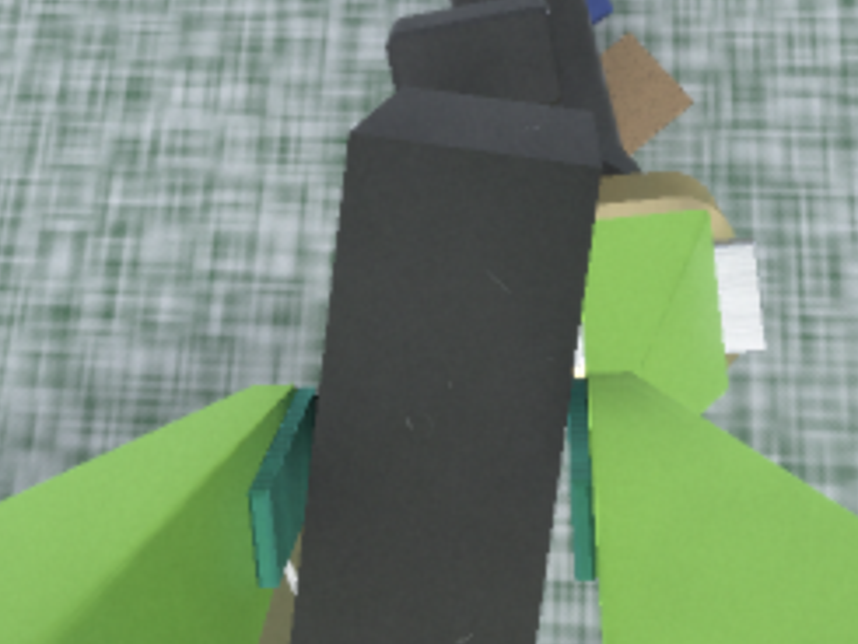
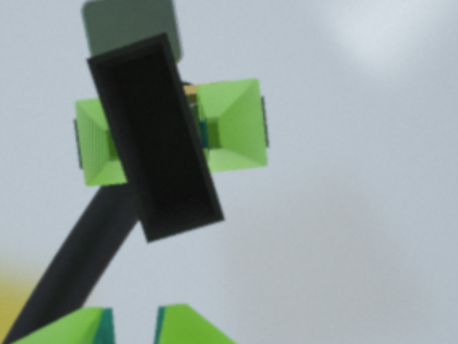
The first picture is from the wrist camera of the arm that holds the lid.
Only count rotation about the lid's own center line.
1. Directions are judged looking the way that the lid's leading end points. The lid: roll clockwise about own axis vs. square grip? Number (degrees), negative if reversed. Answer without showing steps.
11
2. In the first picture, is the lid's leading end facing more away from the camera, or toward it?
Away
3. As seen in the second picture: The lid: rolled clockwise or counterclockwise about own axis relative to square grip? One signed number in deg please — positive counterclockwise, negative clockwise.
11
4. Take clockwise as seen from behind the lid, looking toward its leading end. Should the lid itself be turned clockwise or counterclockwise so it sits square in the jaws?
Counterclockwise
